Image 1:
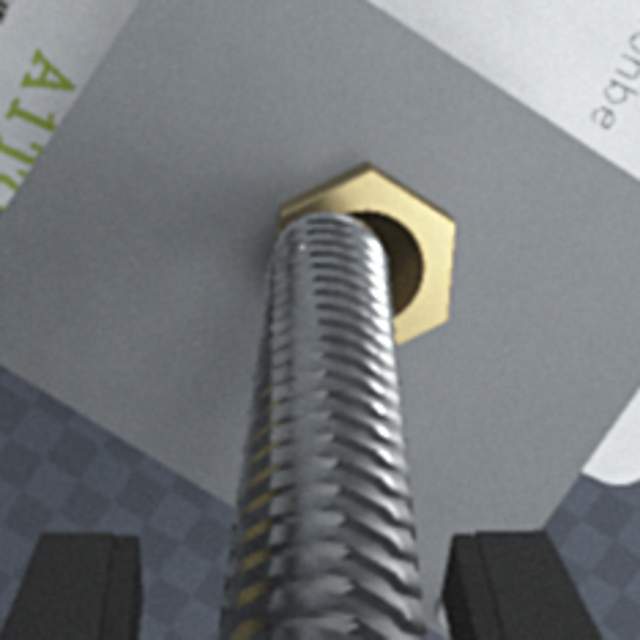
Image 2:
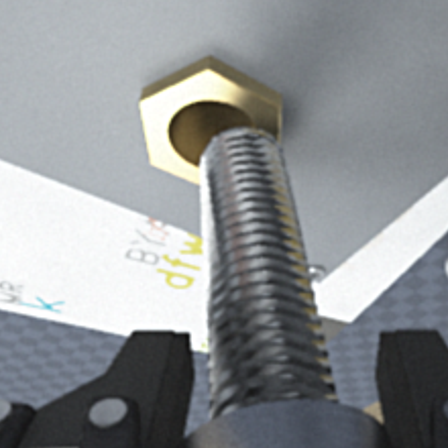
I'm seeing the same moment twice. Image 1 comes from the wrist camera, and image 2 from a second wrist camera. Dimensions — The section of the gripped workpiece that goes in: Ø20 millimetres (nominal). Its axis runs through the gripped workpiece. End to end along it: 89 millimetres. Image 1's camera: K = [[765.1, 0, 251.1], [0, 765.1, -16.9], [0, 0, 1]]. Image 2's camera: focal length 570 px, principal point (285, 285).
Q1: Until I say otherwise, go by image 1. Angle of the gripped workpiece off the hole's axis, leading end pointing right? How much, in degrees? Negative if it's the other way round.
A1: +10

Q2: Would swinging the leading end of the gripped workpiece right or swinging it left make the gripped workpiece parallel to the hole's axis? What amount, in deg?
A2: 10° left

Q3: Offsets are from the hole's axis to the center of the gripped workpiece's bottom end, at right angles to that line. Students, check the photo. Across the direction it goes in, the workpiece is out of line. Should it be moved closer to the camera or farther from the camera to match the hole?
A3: Farther

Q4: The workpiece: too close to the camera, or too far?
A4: Too close

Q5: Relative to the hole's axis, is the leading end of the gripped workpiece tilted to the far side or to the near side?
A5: near side

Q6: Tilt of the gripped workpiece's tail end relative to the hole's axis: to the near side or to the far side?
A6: far side
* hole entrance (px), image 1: (365, 268)
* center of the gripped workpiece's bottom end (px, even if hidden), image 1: (328, 261)
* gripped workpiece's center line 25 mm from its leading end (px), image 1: (326, 365)
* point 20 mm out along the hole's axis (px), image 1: (386, 326)
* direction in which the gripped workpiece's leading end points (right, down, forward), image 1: [0.11, -0.23, 0.97]
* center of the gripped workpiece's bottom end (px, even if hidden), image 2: (243, 163)
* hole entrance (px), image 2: (212, 137)
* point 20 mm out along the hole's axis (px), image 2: (205, 200)
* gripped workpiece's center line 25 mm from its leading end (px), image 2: (252, 232)
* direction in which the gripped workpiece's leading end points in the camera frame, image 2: [-0.12, -0.71, 0.70]
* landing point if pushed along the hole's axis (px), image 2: (244, 148)
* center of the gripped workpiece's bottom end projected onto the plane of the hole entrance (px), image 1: (325, 249)

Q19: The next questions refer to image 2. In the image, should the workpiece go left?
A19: Yes

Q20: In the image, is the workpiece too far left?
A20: No
